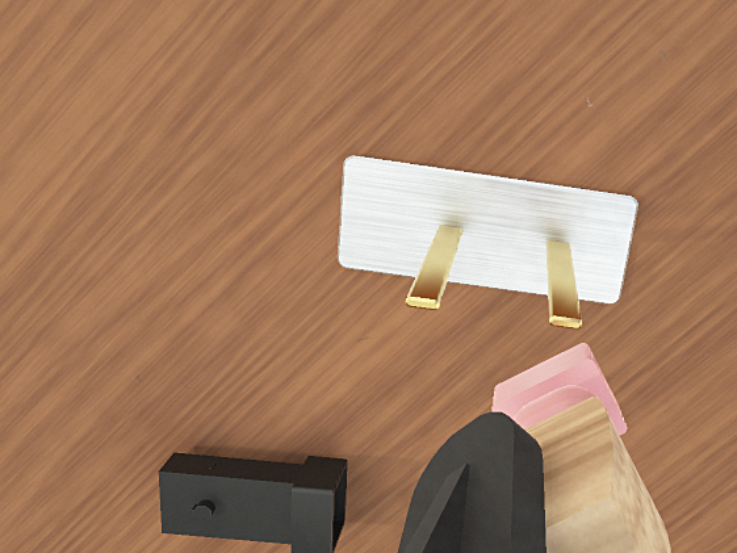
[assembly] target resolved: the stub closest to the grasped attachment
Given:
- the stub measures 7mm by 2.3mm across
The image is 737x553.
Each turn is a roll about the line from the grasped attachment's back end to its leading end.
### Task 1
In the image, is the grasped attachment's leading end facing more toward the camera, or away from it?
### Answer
away
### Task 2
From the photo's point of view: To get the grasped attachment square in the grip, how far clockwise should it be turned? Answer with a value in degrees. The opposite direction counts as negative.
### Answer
-17
